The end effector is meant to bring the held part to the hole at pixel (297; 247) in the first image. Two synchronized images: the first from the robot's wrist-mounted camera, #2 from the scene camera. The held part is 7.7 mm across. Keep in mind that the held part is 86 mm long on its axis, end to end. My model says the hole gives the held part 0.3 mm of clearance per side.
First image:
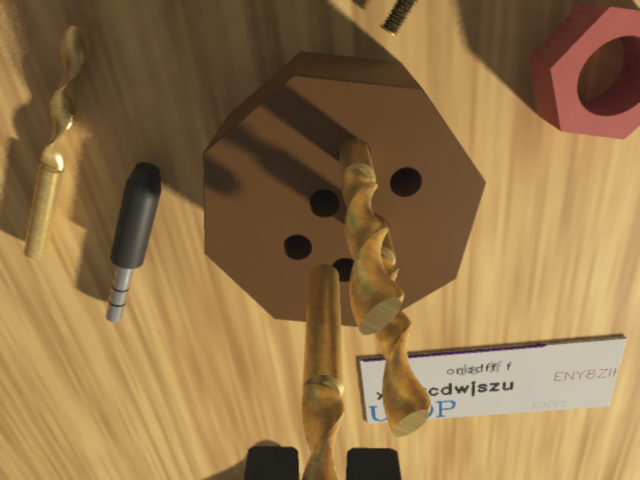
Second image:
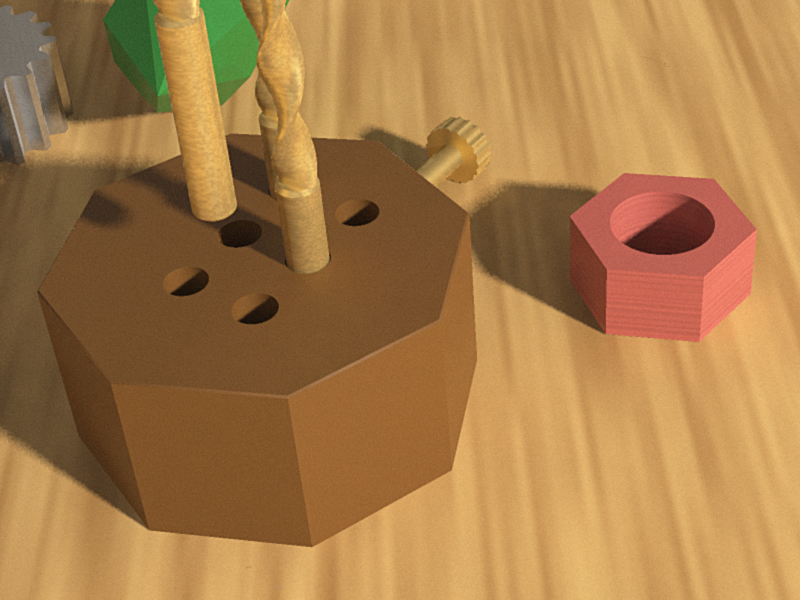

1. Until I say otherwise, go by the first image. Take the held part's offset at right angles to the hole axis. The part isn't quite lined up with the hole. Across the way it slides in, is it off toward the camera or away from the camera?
toward
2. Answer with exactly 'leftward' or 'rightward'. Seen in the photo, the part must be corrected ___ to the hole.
leftward
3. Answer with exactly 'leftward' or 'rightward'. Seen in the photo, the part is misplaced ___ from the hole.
rightward
